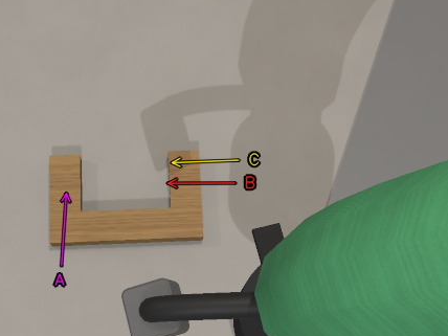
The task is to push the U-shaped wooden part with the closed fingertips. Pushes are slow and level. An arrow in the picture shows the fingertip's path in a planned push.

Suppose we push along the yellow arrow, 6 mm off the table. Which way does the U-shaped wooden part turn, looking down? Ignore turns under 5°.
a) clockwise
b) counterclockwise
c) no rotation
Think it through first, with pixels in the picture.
The push goes from (238, 160) to (172, 162).
In the picture, it goes mostly left.
The center of mass is at (126, 207).
The push's line passes above the center of mass.
Pushing left, above the center of mass, turns it counterclockwise.
Answer: b
